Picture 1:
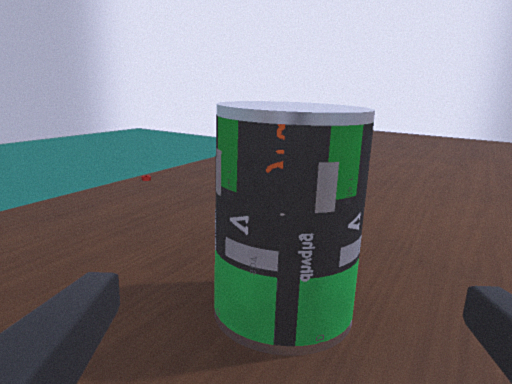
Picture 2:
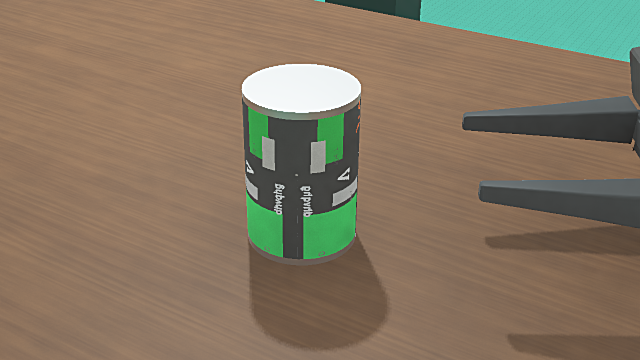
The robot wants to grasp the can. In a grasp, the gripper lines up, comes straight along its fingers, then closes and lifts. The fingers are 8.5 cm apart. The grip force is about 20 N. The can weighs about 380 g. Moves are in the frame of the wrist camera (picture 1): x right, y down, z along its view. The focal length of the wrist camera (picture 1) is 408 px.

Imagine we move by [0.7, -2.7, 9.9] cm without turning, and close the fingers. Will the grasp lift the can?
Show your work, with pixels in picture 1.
Open fingertips: [202, 185] and [376, 192]
Their height above the table: 7.1 cm
Way in: clear.
The fingers overlap it by 3.2 cm from their tips.
Width at the pads: 7.2 cm
Once gripped, the pads press on it about 5° from head-on.
Weight: about 380 g
Center of mass: [288, 215]
The pads can hold that.
Answer: Yes
